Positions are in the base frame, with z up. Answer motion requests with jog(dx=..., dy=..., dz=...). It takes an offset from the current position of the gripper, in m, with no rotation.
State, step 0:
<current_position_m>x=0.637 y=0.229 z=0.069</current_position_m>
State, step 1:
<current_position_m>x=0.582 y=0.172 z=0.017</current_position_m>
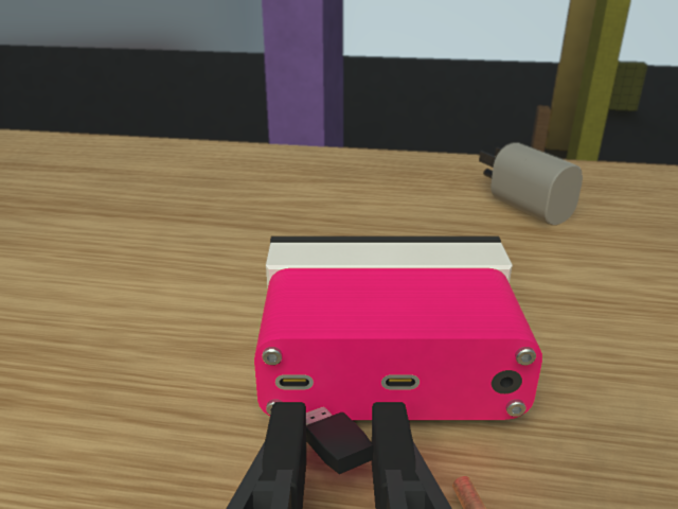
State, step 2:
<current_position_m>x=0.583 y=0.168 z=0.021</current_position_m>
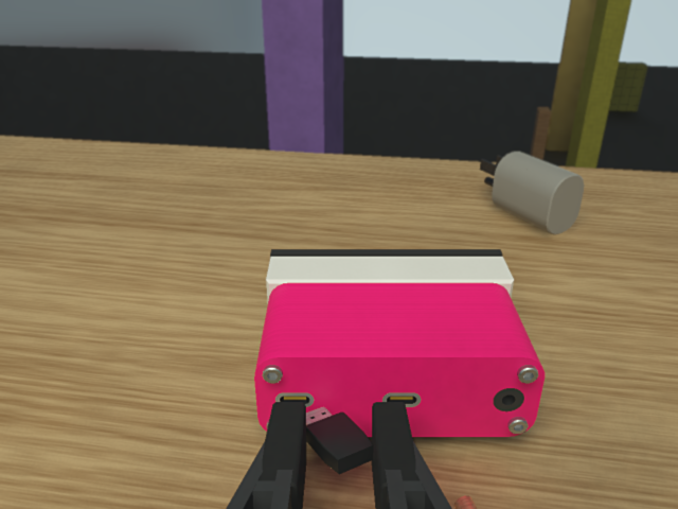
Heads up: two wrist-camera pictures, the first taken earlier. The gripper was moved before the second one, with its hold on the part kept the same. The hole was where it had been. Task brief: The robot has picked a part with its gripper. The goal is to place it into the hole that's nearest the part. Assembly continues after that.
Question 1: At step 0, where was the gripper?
x=0.637 y=0.229 z=0.069
